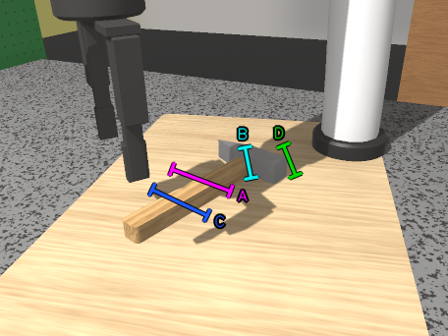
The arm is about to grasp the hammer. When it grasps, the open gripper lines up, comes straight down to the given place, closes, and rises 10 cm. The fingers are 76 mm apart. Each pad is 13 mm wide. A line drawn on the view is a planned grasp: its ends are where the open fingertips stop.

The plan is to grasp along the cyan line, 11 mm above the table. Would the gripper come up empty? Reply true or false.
false
